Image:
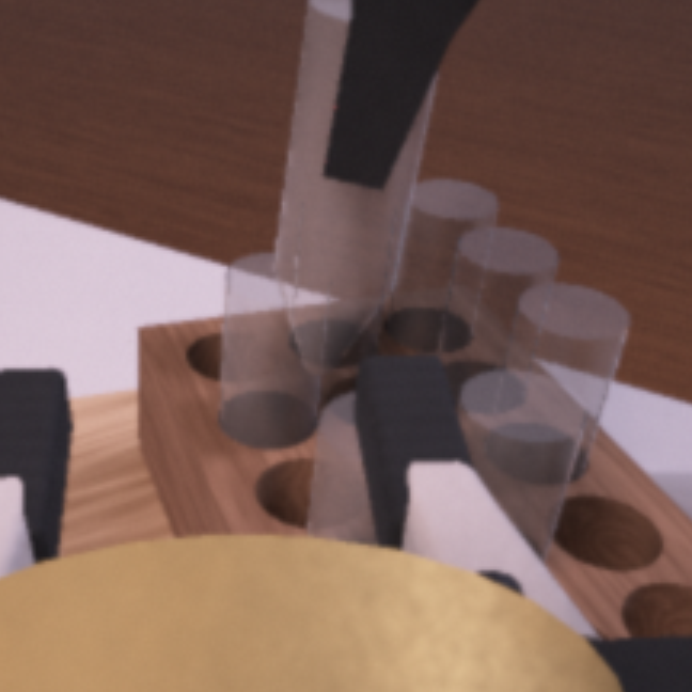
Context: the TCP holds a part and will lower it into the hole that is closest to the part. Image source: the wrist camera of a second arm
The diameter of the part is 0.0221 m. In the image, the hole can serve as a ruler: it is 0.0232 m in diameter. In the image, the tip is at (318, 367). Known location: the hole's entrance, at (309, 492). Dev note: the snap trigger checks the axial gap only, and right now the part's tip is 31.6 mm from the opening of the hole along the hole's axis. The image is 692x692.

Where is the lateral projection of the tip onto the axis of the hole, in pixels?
(323, 367)
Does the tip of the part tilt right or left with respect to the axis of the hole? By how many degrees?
Left, 3 deg
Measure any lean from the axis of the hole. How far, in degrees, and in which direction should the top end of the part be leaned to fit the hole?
3° to the left
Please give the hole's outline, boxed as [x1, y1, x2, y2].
[254, 458, 364, 529]
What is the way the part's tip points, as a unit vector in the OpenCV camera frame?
[-0.09, 0.81, 0.58]
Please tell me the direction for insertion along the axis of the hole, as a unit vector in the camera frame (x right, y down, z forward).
[-0.04, 0.80, 0.60]
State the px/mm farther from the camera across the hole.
3.0
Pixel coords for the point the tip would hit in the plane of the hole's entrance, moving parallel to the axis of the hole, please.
(305, 492)
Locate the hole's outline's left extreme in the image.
(255, 486)
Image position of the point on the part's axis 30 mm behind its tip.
(342, 223)
